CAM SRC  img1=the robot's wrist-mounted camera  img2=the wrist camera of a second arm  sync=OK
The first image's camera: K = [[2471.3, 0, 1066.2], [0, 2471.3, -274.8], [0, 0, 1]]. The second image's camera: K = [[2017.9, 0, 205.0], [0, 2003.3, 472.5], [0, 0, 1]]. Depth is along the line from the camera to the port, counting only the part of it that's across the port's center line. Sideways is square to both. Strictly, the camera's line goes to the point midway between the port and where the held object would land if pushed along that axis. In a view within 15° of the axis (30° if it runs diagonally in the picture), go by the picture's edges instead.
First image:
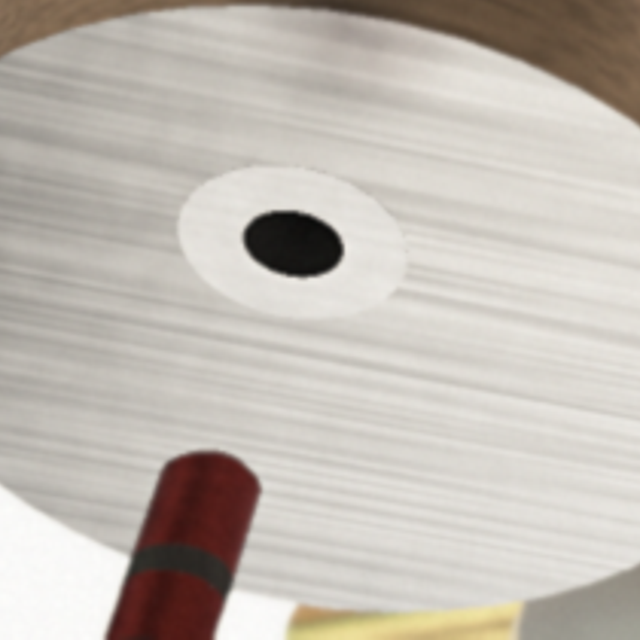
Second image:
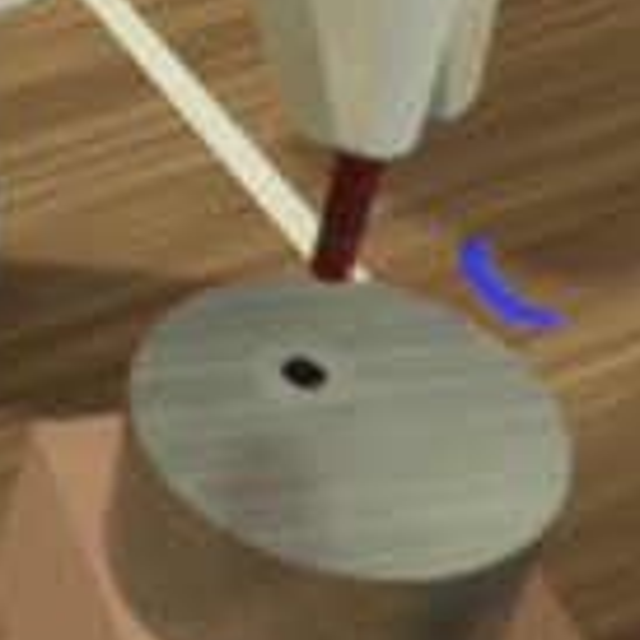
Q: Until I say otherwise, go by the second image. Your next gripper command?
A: It's lined up and straight, so guide it straight in.
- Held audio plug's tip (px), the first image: [214, 471]
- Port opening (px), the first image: [293, 243]
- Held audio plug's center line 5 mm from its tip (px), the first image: [173, 596]
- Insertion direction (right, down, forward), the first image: [0.00, -0.59, 0.81]
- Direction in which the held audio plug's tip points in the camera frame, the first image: [0.00, -0.59, 0.81]
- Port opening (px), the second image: [303, 373]
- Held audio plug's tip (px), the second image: [329, 275]
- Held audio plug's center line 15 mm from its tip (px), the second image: [371, 116]
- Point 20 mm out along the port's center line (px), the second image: [356, 176]
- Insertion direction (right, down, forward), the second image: [-0.17, 0.71, 0.68]
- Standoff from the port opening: 10.5 mm
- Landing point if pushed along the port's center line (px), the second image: [302, 374]
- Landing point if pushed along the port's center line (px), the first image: [290, 243]
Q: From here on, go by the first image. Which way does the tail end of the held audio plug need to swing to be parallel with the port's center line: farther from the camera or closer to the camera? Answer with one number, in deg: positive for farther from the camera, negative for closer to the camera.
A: 0.0
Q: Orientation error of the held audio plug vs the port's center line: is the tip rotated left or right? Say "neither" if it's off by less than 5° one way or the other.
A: neither
